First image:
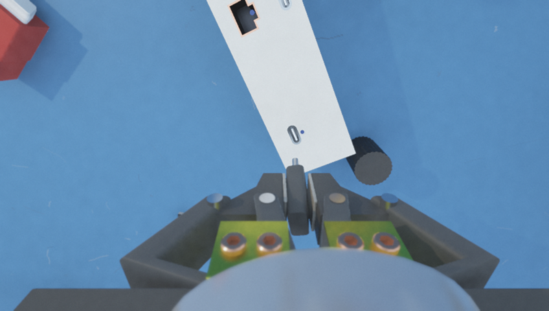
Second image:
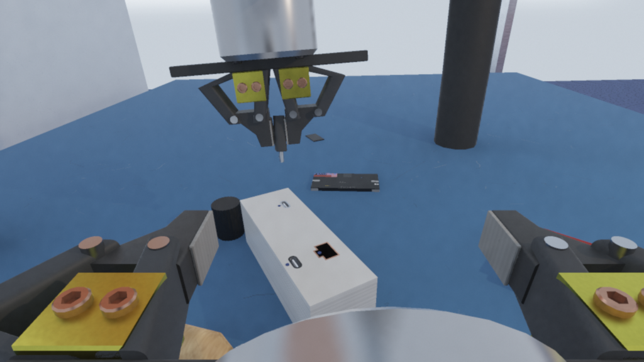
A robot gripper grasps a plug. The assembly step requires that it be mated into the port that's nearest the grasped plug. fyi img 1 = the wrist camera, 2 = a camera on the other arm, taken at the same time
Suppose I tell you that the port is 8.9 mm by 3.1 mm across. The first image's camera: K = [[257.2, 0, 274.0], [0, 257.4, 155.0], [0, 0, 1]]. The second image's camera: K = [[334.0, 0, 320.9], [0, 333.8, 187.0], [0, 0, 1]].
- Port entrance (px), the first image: [294, 135]
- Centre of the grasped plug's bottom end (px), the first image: [296, 165]
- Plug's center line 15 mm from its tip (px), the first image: [297, 192]
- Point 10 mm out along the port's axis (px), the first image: [294, 141]
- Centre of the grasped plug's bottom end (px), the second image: [281, 161]
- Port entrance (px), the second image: [285, 204]
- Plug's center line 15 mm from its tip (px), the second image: [280, 138]
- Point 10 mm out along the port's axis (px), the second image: [284, 191]
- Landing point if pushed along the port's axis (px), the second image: [285, 202]
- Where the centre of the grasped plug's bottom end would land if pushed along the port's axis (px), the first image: [294, 140]

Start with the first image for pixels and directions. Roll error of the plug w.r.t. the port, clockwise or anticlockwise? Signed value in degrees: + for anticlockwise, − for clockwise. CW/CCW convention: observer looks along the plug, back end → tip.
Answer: -14

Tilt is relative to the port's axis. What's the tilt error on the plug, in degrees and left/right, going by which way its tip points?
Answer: 2° right

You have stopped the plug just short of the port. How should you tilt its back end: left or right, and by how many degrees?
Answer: Right, 2°

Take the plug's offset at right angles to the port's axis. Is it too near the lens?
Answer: No

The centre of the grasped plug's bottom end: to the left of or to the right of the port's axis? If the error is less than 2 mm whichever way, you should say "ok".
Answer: ok

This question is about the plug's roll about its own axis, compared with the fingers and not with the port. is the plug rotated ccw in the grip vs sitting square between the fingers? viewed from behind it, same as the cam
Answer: yes

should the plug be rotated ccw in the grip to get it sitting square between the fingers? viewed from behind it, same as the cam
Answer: no

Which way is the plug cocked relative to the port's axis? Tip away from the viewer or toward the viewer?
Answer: Toward

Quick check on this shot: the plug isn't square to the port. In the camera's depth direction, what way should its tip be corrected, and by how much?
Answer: Away from the camera, 15°

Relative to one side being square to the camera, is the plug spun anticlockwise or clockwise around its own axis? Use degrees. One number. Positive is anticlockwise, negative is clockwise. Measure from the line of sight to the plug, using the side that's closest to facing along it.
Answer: 6
